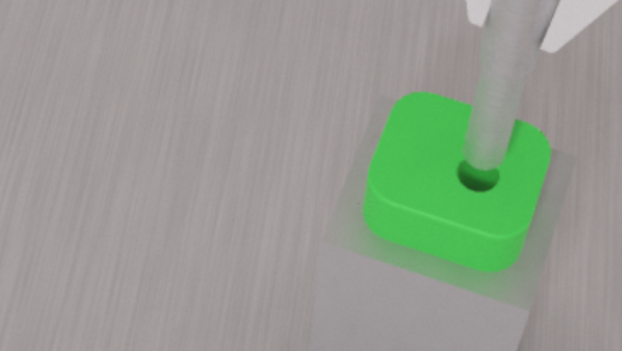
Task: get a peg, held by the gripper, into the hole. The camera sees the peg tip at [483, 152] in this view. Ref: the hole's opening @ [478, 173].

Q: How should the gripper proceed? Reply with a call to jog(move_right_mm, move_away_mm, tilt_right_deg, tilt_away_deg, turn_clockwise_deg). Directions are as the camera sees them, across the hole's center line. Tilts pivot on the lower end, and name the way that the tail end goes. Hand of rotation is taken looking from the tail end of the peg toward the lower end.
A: jog(0.0, -0.1, 0, 0, 0)

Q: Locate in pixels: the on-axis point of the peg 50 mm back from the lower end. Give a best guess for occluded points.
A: [510, 46]

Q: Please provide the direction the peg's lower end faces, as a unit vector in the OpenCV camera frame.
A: [-0.02, 0.59, 0.81]

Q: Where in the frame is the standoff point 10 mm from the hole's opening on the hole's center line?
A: [483, 154]

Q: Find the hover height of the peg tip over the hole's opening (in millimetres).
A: 10.9 mm

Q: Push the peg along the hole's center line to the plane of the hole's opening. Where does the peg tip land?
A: [478, 172]

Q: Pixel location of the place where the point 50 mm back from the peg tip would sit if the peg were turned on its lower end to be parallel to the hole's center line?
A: [510, 46]
